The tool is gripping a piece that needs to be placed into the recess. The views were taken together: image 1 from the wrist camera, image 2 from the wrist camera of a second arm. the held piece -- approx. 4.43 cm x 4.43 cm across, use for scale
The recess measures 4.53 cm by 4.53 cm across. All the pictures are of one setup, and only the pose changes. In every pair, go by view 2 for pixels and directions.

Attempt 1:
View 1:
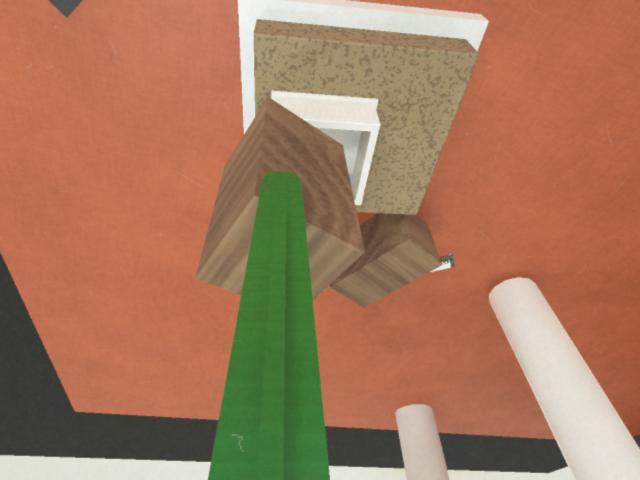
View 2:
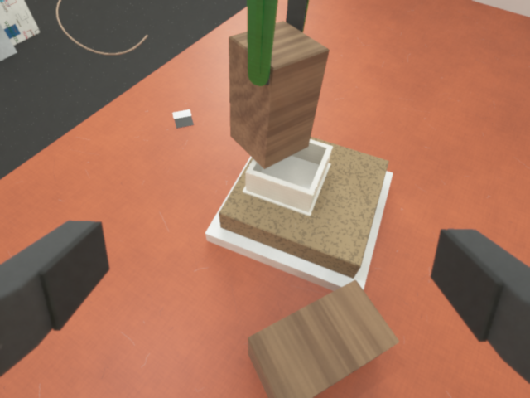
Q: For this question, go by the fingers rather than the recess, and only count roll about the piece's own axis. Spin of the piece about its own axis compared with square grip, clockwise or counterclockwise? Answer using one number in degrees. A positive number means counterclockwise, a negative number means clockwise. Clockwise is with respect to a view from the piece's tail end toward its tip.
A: -30
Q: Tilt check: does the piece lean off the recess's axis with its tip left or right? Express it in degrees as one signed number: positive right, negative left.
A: -1
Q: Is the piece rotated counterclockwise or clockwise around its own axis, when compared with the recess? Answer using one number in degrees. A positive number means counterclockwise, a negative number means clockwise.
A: -30
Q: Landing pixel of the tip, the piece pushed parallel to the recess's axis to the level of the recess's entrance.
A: [269, 144]
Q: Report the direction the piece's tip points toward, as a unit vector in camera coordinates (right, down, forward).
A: [-0.06, 0.63, 0.77]
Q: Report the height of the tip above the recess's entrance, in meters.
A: 0.0023 m

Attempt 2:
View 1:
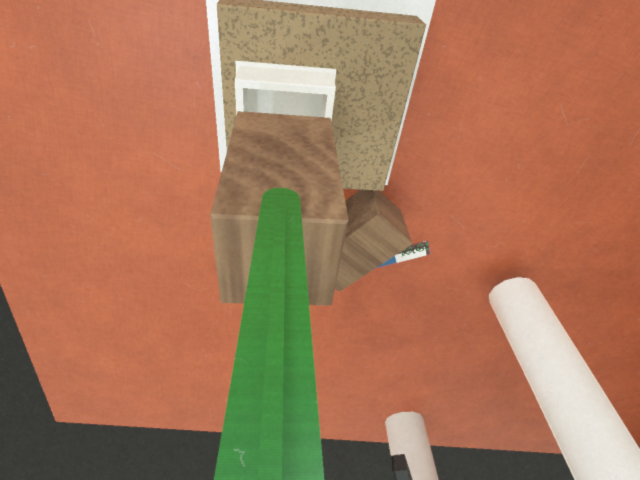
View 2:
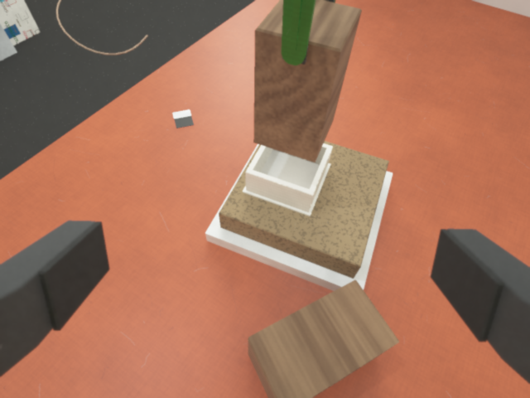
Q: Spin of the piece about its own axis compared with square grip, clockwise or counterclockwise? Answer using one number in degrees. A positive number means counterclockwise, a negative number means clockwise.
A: 0
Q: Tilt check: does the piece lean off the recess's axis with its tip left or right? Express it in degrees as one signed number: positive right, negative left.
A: 0
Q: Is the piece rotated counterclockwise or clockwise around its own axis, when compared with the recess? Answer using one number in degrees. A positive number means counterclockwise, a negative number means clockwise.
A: 0
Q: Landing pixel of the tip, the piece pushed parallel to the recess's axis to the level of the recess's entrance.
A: [290, 158]
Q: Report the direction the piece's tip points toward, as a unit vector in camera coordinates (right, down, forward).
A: [-0.04, 0.58, 0.82]
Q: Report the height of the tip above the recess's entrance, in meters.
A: 0.0276 m
